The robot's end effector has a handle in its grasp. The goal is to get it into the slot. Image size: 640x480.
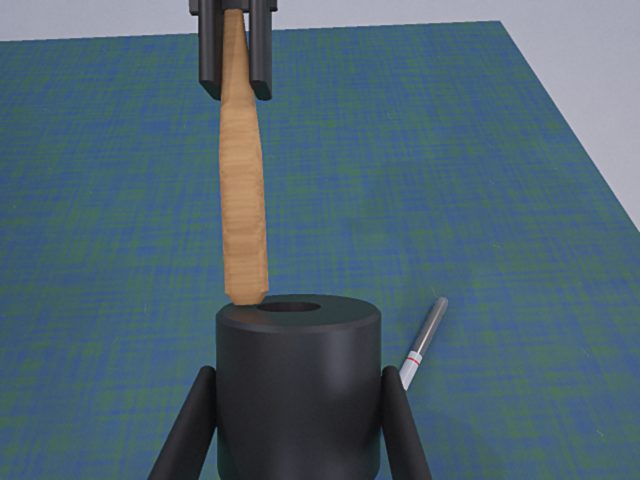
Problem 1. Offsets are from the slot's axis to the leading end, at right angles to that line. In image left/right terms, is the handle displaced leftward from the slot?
Yes
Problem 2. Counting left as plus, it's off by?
13.7 mm
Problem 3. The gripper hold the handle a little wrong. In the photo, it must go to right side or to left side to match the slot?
Right side
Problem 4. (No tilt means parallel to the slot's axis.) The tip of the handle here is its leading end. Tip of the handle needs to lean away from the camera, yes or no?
Yes
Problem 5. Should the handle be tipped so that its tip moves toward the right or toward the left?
Its tip should move toward the left.
